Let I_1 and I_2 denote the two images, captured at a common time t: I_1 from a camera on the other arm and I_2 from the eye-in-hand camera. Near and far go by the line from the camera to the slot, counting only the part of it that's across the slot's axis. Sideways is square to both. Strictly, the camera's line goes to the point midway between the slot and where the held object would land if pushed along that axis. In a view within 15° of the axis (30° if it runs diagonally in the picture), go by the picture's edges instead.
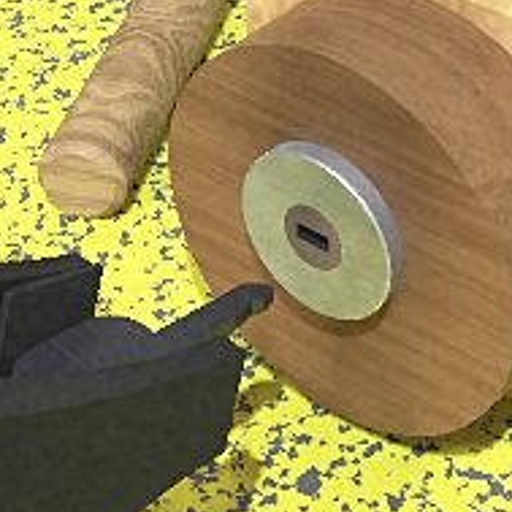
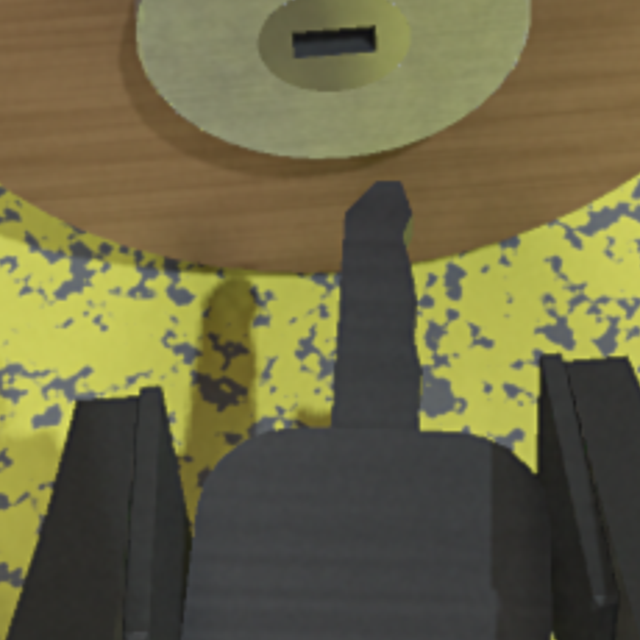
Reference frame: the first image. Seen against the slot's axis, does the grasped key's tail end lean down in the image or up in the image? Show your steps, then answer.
Leading end at (269, 292)
20 mm back along its center line: (173, 345)
If it were straight, that would be at (184, 359)
The difference has a component of 17.5 px up in the image
At about 6.65 px/mm, that's 17.5 / 6.65 = 2.6 mm
Its tail end leans asin(2.6 / 20) = 7° that way, so its leading end points down in the image
So: Up
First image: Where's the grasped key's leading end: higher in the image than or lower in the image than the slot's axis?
Lower
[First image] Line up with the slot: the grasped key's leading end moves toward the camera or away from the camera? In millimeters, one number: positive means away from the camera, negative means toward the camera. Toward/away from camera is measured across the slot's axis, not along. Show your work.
The first image: leading end at (269, 292), slot at (312, 237)
The second image: leading end at (389, 192), slot at (334, 41)
Let g be the gap along the axis, d the offset away from the first image's camera, and s the offset downward in the first image
s ≈ 2.6 mm
In the first image it looks 10.7 mm out along the axis: 0.79 g + 0.61 d = 10.7
In the second image it looks 3.1 mm across the axis (right is positive): -0.62 d + 0.78 s = 3.1
Solving: g = 14.9 mm, d = -1.7 mm
So: +1.7
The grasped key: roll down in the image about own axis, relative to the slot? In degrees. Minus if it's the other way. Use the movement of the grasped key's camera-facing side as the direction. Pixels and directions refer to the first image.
0
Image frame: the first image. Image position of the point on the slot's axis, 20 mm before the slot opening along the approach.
(233, 299)
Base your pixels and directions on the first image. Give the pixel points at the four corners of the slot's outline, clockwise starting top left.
(297, 222), (328, 238), (328, 253), (297, 237)
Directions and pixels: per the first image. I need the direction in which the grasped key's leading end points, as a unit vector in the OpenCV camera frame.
[0.73, -0.30, 0.62]
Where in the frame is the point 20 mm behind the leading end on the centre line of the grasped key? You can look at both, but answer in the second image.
(377, 422)
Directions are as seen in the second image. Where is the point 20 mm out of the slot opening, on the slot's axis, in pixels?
(352, 252)
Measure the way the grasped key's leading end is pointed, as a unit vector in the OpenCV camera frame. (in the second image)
[0.06, -0.87, 0.50]
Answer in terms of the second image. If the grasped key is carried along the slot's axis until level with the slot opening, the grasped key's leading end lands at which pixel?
(373, 40)
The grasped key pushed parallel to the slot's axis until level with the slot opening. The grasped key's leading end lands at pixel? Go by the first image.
(327, 246)
